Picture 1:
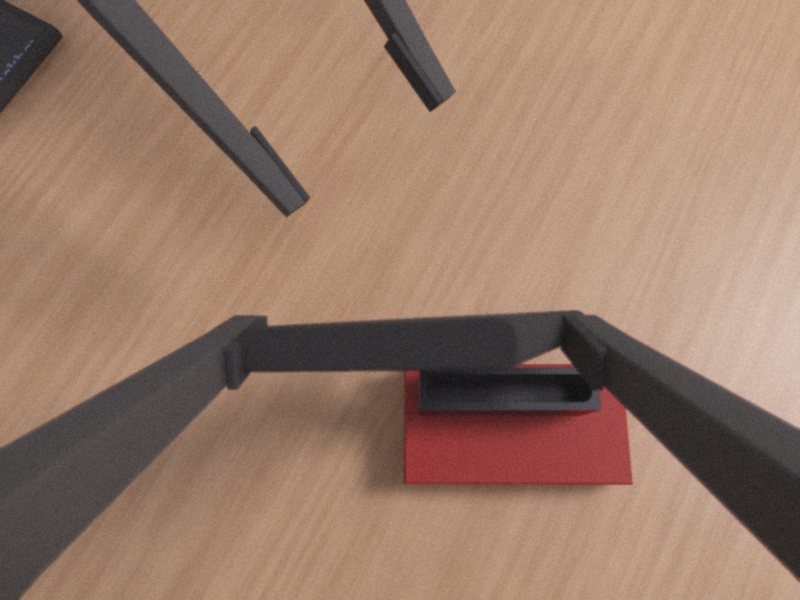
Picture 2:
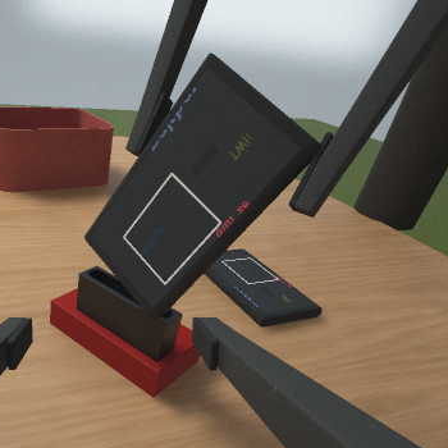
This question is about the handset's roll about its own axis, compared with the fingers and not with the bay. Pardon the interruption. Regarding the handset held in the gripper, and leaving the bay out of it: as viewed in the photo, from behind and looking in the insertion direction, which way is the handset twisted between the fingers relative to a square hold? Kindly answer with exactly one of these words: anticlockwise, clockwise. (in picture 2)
anticlockwise

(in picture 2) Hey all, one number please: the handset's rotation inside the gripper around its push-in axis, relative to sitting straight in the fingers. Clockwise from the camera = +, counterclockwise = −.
-3°

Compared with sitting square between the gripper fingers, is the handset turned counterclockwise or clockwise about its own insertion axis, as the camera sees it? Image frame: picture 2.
Counterclockwise

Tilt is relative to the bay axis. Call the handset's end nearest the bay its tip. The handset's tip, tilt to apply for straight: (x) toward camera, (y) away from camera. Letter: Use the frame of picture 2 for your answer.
x

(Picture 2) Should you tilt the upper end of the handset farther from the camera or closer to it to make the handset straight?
farther

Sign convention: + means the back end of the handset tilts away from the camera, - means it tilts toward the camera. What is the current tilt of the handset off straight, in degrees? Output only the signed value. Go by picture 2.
-2

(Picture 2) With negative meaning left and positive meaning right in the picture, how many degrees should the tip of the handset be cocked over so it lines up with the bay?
26°

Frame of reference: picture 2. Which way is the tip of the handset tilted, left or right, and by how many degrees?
Left, 26 degrees

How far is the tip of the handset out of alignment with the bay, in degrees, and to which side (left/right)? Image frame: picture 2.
26 degrees, left

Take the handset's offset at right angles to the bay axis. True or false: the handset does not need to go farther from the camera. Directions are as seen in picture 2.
False

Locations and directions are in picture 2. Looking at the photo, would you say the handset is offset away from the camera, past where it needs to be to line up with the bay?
No

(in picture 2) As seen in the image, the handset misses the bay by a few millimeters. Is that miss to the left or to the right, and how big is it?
To the left, 5.6 mm
